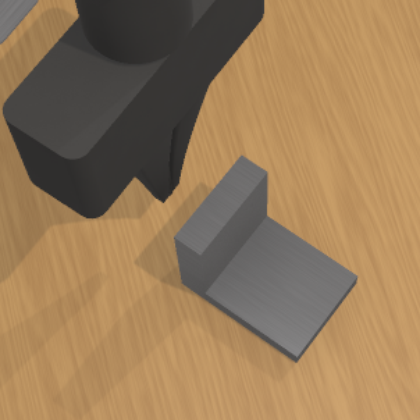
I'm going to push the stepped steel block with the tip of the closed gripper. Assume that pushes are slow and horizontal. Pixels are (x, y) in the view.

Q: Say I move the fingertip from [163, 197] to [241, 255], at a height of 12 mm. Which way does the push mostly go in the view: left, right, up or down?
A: right

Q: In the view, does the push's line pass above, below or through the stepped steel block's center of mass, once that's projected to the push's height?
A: Through it

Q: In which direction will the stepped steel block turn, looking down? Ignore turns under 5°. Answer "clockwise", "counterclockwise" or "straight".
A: straight
